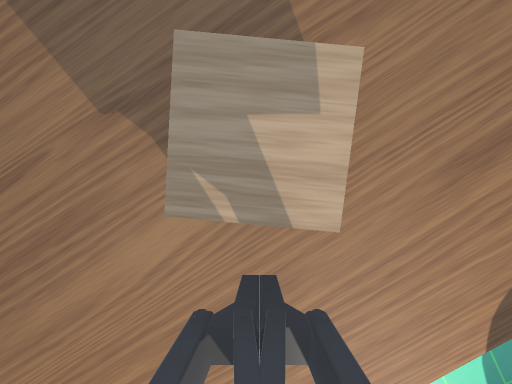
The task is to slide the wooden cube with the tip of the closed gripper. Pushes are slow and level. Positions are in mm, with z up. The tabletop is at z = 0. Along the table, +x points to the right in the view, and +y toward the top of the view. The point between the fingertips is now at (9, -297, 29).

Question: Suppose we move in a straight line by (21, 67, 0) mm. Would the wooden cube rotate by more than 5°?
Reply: Yes

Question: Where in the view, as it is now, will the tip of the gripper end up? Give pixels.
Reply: (306, 145)

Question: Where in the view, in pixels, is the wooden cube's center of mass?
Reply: (259, 140)

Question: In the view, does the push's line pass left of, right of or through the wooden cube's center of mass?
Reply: Right of it
